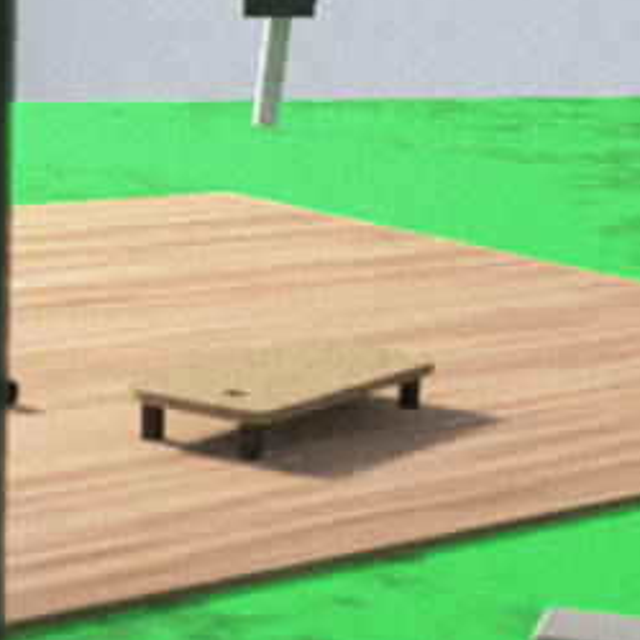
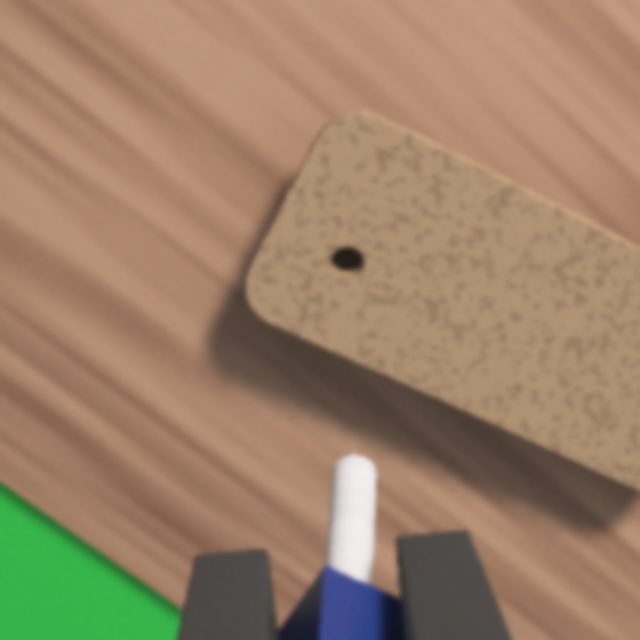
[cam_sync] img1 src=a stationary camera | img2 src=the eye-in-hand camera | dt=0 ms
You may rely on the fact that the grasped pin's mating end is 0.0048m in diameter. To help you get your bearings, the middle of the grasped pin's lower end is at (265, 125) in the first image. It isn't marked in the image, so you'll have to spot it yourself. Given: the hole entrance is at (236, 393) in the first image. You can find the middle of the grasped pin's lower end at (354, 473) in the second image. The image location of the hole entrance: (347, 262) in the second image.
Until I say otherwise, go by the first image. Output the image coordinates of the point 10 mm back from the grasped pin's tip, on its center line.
(272, 73)

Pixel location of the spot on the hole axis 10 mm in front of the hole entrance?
(238, 344)

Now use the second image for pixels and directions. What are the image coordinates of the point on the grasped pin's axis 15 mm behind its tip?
(348, 559)

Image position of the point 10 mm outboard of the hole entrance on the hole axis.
(347, 289)

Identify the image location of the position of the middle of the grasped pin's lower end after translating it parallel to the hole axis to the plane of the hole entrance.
(349, 285)

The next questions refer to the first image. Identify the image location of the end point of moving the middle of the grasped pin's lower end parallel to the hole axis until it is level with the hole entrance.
(253, 394)

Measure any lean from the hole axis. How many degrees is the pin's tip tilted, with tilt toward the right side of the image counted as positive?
-5°

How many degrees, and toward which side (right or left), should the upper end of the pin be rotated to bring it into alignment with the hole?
5° to the left

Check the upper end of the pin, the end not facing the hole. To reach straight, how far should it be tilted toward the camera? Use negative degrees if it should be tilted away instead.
-3°

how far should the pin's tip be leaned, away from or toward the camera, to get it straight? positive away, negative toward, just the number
-3°
